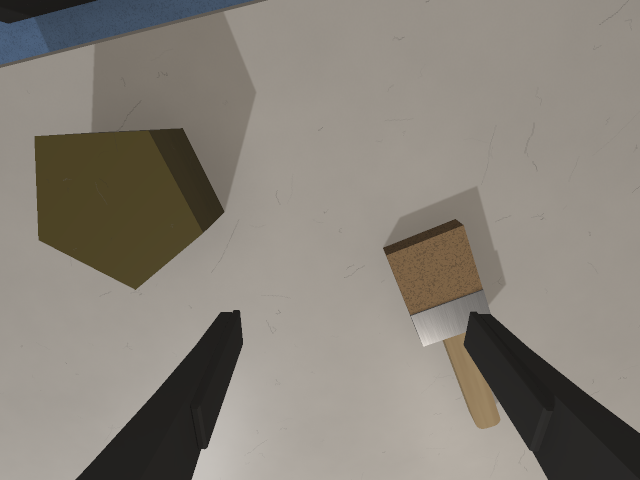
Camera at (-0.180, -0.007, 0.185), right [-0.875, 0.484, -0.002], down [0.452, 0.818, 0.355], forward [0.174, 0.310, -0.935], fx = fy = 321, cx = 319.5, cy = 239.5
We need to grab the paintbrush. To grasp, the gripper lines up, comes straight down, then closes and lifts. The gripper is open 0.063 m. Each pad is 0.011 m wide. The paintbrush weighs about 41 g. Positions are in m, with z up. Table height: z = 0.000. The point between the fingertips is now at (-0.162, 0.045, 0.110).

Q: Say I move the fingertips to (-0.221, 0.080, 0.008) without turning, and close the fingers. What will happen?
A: It slips out as the fingers close.

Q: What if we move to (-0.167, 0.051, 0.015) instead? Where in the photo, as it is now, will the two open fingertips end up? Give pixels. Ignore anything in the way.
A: (294, 228) and (406, 229)

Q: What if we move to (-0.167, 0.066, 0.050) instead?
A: (304, 278) and (438, 279)

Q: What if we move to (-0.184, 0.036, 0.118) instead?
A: (290, 280) and (557, 281)

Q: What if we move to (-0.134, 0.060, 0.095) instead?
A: (210, 363) and (388, 365)

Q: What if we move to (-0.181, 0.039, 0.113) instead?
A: (286, 288) and (534, 290)

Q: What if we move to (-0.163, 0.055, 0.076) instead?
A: (277, 290) and (439, 291)

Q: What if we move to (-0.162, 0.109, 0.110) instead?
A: (345, 462) and (529, 463)
